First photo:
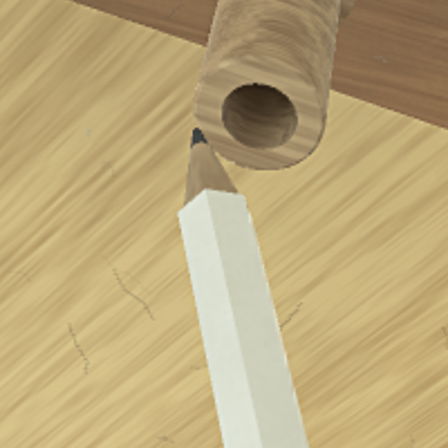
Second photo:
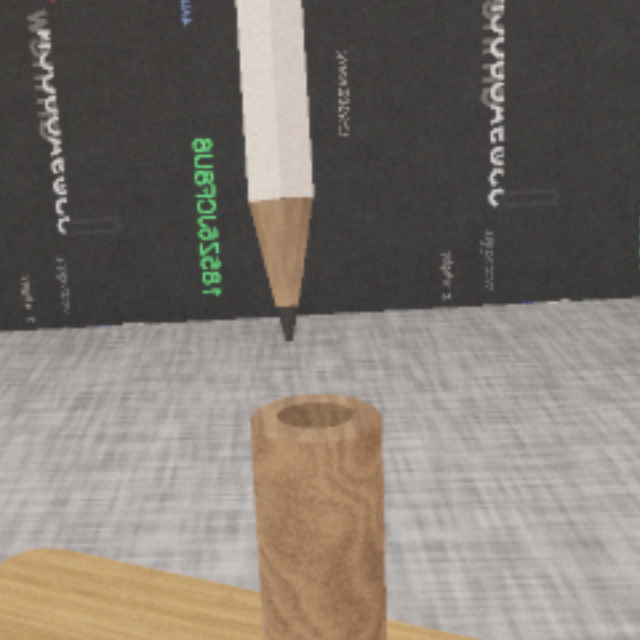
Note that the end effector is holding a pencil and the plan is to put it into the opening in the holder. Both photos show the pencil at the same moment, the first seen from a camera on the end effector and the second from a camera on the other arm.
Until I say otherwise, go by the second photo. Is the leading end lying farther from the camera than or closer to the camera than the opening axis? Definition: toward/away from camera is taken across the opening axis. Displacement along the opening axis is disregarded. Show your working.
The second photo: leading end at (289, 340), opening at (315, 414)
The first photo: leading end at (196, 130), opening at (259, 117)
Let g be the gap along the axis, d the offset away from the second photo's camera, and s the offset to the right in the second photo
s ≈ -2.3 mm
In the second photo it looks 7.4 mm out along the axis: 0.94 g + 0.35 d = 7.4
In the first photo it looks -5.7 mm across the axis (right is positive): 0.99 d - 0.14 s = -5.7
Solving: g = 10.1 mm, d = -6.1 mm
=> closer

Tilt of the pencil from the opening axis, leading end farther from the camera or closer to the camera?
closer

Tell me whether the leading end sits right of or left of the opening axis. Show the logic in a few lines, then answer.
Leading end at (289, 340), opening at (315, 414)
Gap along the axis ≈ 10.1 mm
Pushed straight in, it lands at (293, 436)
Its miss has a component of 22.3 px left
Scale that way ≈ 9.7 px/mm
Offset = 22.3 / 9.7 = 2.3 mm
=> left
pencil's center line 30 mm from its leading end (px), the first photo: (243, 338)
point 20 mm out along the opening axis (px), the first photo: (239, 226)
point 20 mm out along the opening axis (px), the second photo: (307, 229)
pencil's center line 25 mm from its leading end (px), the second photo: (273, 86)
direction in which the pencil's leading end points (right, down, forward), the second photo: [0.06, 1.00, 0.03]
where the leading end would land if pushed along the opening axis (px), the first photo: (209, 78)

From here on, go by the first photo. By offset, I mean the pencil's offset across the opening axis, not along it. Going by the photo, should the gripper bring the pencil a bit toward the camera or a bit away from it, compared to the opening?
A bit away from the camera, 2.9 mm.

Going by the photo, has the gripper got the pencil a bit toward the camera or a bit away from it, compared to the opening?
A bit toward the camera, 2.9 mm.
